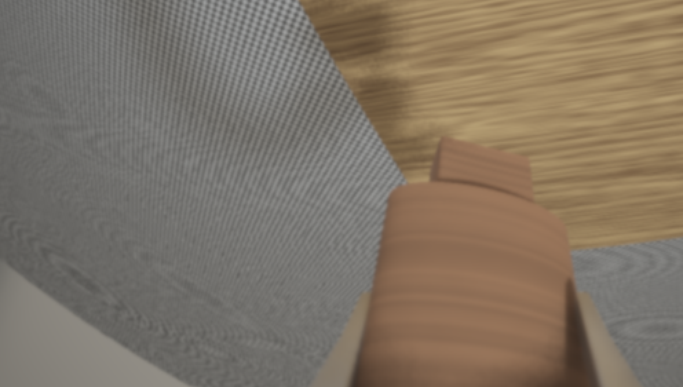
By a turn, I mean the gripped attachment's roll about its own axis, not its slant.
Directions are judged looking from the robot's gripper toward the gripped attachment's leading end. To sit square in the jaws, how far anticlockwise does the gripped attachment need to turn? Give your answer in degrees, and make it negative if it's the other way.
17.4
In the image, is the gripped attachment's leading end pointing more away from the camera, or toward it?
Away
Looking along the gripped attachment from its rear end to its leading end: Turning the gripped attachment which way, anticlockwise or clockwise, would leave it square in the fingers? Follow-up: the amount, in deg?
Anticlockwise, 17.4°
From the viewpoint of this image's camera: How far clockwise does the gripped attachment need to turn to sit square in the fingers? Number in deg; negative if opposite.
-17.4
